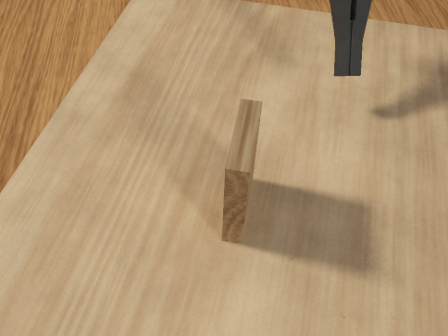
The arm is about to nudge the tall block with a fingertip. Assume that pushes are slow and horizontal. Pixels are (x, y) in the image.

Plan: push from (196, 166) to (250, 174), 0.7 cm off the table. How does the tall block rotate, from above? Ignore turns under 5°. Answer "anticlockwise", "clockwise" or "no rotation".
clockwise
